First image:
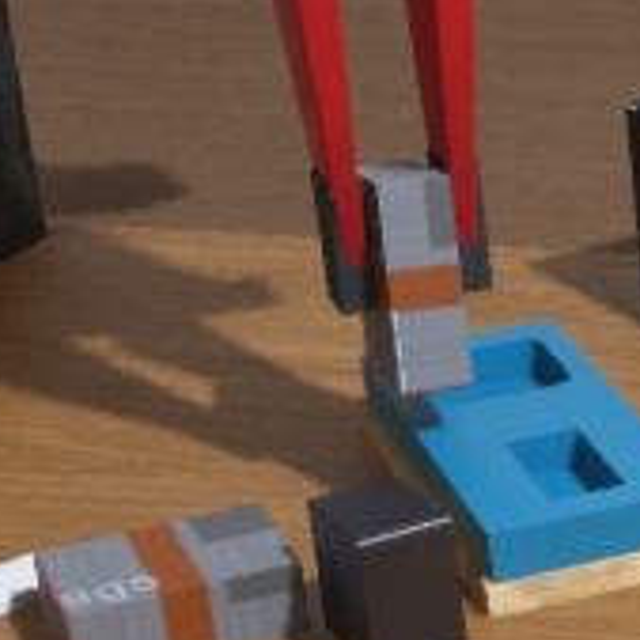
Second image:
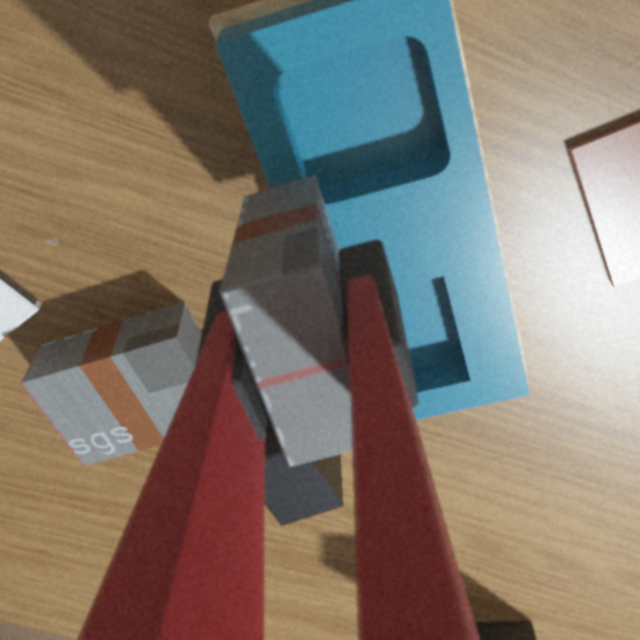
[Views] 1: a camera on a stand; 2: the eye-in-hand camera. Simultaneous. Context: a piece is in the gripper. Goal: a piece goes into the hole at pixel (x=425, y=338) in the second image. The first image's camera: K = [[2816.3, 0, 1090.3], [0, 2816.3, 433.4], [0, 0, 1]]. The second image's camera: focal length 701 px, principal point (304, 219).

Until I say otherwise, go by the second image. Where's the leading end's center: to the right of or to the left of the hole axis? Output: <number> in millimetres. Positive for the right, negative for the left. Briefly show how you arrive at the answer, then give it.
Leading end at (303, 256), hole at (425, 338)
Gap along the axis ≈ 10.2 mm
Pushed straight in, it lands at (303, 232)
Its miss has a component of 106.5 px to the left
Scale that way ≈ 4.06 px/mm
Offset = 106.5 / 4.06 = 26.2 mm
Final answer: -26.2

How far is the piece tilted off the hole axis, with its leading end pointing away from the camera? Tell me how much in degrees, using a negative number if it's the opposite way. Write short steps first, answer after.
Leading end at (303, 256)
30 mm back along its center line: (303, 320)
If it were straight, that would be at (303, 343)
The difference has a component of 21.7 px nearer to the camera
At about 4.29 px/mm, that's 21.7 / 4.29 = 5.1 mm
Its tail end leans asin(5.1 / 30) = 10° that way, so its leading end points further from the camera
Final answer: 10

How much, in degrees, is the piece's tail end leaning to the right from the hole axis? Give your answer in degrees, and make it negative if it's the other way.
1

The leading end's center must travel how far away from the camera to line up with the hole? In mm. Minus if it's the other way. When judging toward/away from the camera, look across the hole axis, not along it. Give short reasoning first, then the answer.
The second image: leading end at (303, 256), hole at (425, 338)
The first image: leading end at (419, 378), hole at (563, 463)
Let g be the gap along the axis, d the offset away from the second image's camera, and s the offset to the right in the second image
s ≈ -26.2 mm
In the second image it looks -23.0 mm out along the axis: 0.65 g + 0.75 d + 0.08 s = -23.0
In the first image it looks 22.7 mm out along the axis: 0.92 g - 0.39 d + 0.04 s = 22.7
Solving: g = 10.2 mm, d = -36.7 mm
Final answer: 36.7

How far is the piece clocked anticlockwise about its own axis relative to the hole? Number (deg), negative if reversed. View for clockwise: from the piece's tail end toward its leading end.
0

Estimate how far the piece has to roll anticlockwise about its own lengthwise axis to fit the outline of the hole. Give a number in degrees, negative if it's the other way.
0

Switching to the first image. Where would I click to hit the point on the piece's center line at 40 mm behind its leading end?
(399, 203)

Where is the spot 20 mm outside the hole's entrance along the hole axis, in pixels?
(554, 378)

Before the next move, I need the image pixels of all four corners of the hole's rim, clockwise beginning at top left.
(503, 442), (577, 427), (626, 484), (549, 501)

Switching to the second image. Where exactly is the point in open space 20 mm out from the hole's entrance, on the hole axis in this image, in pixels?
(438, 393)

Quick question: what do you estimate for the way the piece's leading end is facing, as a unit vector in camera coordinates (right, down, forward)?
[0.00, -0.34, 0.94]

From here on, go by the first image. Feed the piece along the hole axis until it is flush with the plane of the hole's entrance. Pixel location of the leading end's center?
(425, 420)
